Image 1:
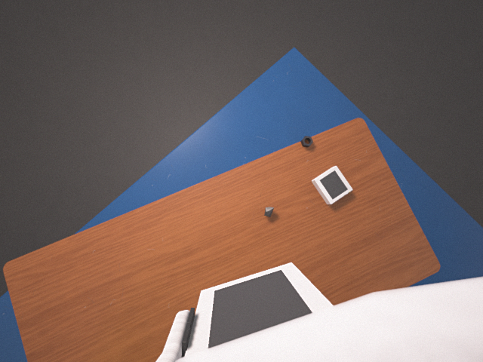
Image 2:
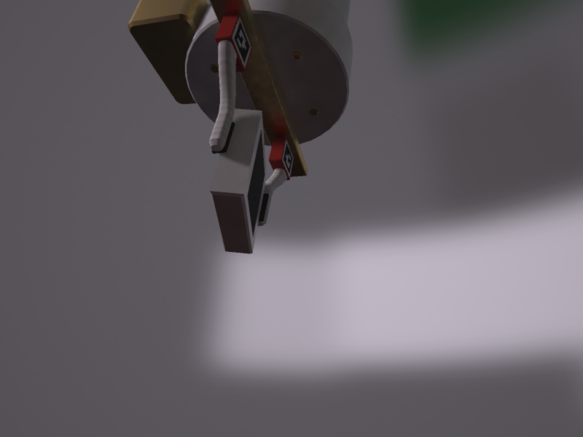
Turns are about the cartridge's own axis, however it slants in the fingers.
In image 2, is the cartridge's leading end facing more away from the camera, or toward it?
toward

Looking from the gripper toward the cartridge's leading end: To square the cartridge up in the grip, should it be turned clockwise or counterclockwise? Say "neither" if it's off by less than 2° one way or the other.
clockwise

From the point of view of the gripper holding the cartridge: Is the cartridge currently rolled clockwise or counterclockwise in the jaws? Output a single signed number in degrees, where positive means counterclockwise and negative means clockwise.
+15
